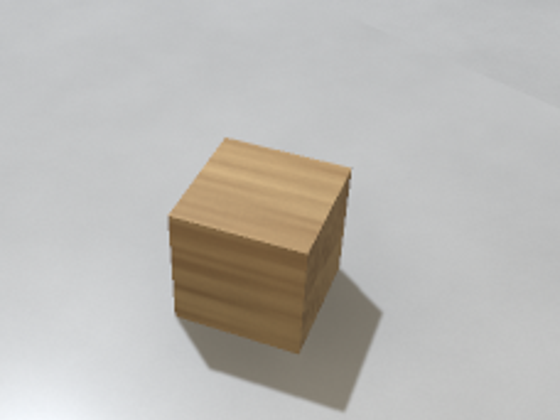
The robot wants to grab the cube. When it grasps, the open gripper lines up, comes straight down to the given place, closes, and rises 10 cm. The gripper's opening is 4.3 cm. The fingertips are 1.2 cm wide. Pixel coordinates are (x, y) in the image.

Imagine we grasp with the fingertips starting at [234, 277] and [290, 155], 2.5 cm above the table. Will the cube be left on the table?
No
